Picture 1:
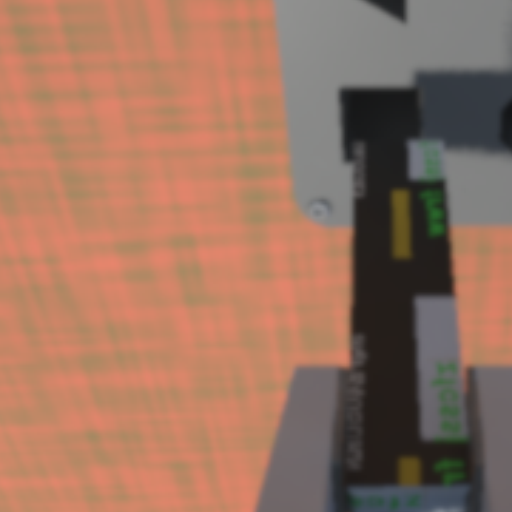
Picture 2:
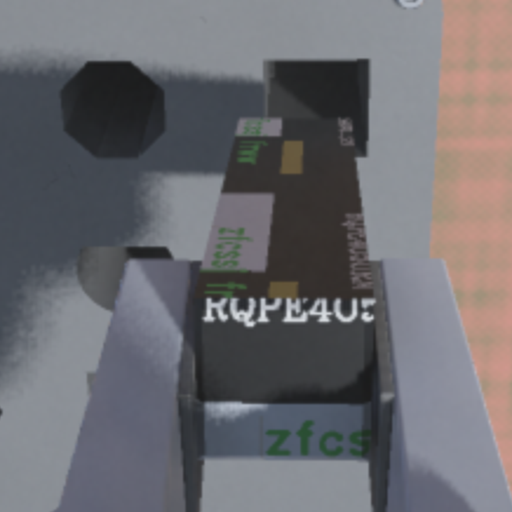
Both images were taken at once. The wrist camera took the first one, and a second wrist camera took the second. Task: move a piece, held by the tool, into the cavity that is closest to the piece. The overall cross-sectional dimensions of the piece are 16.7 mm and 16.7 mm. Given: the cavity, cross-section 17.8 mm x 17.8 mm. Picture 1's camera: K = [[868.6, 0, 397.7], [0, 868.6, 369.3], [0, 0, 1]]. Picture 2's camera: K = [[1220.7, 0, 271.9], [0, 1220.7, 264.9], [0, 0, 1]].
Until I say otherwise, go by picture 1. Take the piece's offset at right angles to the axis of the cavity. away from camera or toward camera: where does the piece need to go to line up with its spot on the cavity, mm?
away from camera, 1.0 mm
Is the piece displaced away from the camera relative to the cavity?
No
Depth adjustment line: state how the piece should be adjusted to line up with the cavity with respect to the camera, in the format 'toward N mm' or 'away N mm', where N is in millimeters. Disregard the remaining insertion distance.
away 1.0 mm
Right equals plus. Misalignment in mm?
3.6 mm
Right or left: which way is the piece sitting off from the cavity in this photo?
right
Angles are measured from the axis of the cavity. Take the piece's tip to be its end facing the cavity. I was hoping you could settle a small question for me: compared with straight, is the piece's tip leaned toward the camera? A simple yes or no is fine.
Yes
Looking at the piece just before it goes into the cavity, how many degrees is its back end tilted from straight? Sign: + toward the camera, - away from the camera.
-10°
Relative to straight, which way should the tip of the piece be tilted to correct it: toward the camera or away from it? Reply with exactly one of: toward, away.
away
